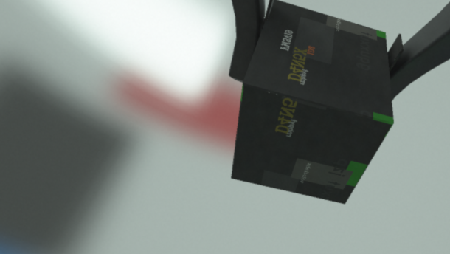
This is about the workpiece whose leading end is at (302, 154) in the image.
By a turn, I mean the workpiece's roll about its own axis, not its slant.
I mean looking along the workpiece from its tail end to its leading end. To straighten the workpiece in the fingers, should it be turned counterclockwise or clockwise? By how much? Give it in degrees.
counterclockwise, 5°
